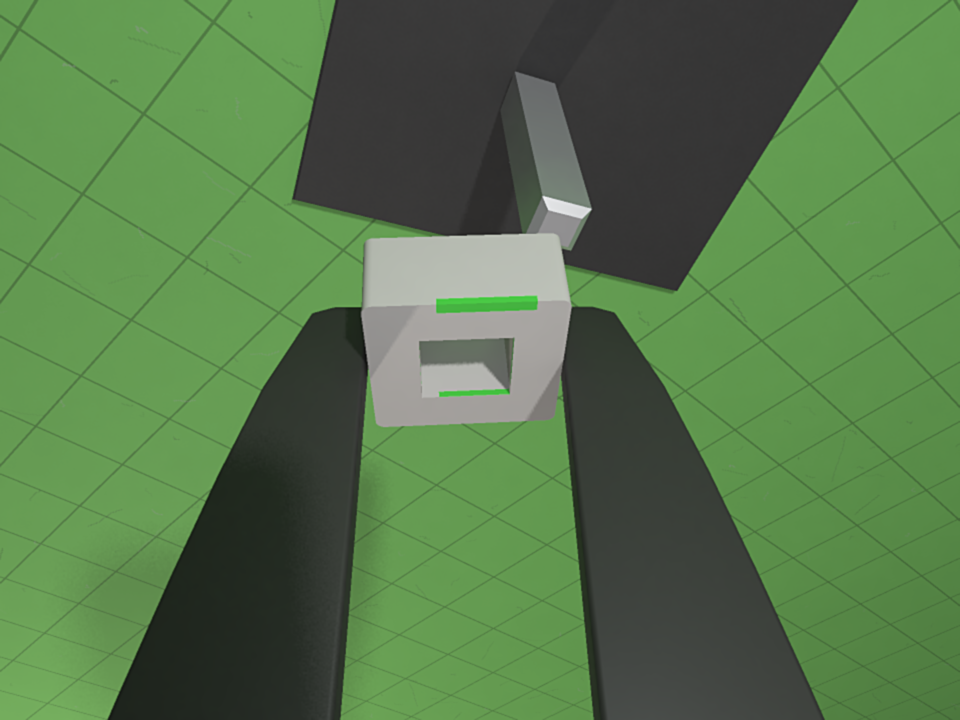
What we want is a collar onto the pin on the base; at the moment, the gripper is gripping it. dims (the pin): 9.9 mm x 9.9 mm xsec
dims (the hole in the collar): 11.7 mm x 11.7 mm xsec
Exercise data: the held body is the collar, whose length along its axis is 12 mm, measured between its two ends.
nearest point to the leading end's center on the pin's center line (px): [595, 386]
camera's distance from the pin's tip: 16.1 cm
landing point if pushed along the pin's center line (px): [449, 146]
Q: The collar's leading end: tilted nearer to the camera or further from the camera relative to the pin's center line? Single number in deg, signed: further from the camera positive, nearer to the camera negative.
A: -8
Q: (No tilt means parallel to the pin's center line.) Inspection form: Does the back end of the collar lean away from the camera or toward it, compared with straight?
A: The back end leans 8° away from the camera.
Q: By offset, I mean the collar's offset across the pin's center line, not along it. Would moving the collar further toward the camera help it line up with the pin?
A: No
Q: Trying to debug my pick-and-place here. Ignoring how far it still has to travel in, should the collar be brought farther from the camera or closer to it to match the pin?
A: Farther
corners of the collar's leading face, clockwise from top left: [362, 237], [560, 231], [544, 354], [377, 361]
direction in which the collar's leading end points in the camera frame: [-0.06, -0.78, 0.62]
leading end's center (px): [461, 301]
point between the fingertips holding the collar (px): [464, 314]
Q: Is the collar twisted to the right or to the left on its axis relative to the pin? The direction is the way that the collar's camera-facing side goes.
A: left
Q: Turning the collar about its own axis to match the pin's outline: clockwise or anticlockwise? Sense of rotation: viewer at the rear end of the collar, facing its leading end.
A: clockwise
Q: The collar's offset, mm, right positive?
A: -16.9 mm
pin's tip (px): [558, 228]
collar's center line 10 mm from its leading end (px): [465, 358]
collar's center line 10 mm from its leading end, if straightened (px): [466, 351]
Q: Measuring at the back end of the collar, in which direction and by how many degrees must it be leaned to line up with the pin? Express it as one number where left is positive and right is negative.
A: -2°
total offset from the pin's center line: 26.9 mm
